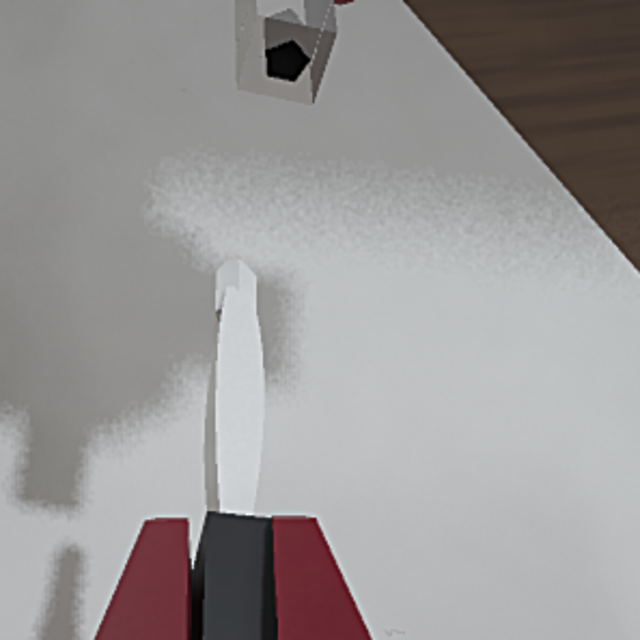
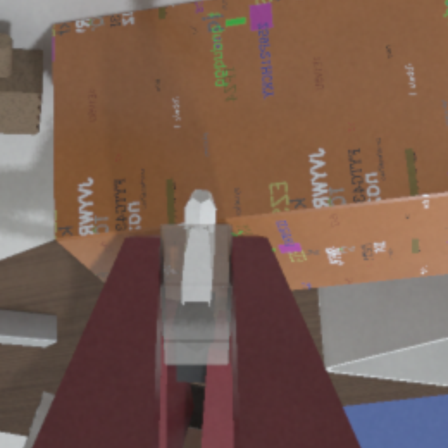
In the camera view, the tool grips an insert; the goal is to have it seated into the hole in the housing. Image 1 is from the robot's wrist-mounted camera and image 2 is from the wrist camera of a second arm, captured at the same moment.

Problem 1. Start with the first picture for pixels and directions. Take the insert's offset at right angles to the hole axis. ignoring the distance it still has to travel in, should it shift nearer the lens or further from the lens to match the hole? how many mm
nearer the lens, 27 mm

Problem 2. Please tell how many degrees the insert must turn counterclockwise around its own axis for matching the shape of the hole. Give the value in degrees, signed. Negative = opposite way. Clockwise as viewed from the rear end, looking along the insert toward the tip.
-4

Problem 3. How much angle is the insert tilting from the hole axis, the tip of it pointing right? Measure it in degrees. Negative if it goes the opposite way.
1

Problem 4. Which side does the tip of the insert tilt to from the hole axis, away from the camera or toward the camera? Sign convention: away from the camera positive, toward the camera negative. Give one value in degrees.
-1
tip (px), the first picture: (235, 266)
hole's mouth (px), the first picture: (286, 61)
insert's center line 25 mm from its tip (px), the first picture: (233, 408)
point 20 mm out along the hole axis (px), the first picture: (293, 167)
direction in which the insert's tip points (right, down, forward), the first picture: [0.00, -0.80, 0.60]
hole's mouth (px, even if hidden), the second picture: (196, 335)
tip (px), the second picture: (201, 196)
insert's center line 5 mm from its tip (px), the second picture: (200, 211)
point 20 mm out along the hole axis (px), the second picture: (196, 389)
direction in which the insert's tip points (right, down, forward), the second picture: [0.02, -0.50, -0.87]
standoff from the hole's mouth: 3 mm
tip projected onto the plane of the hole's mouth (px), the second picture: (201, 184)
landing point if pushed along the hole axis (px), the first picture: (235, 249)
